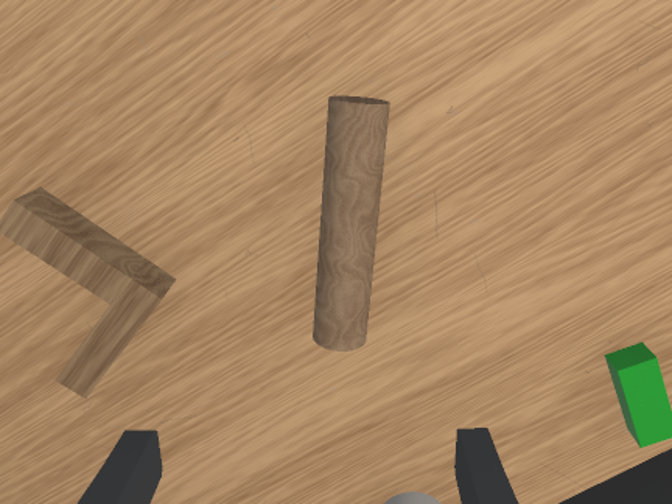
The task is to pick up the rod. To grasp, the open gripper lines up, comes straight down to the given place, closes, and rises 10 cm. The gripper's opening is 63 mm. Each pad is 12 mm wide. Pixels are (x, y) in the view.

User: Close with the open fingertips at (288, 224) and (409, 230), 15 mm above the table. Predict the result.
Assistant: It's held firmly, and lifts cleanly.
